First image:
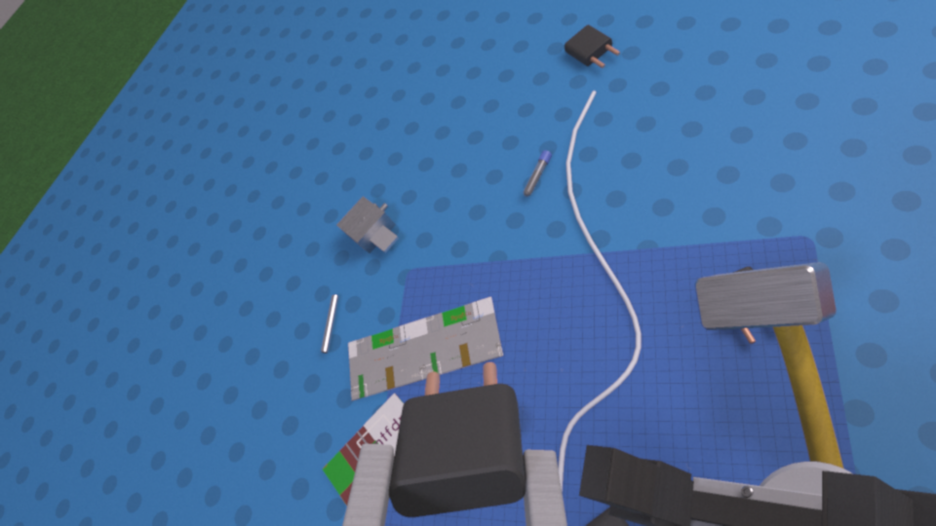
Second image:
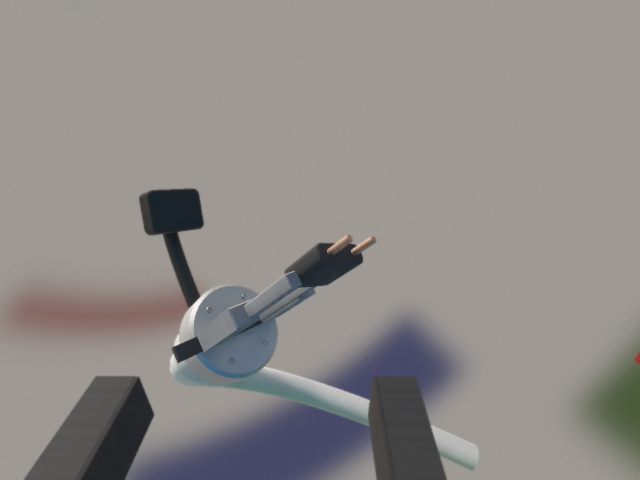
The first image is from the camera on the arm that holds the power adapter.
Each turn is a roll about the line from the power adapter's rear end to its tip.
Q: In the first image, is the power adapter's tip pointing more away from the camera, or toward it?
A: Away
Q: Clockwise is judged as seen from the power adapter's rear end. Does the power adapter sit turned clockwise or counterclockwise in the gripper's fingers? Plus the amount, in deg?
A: Counterclockwise, 14°
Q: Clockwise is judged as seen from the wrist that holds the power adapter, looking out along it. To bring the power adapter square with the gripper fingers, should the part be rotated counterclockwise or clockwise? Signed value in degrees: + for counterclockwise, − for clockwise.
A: -14
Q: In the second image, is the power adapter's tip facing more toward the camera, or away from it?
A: Toward
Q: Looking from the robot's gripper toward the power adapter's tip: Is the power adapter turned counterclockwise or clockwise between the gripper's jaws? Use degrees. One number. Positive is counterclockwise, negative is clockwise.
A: 14
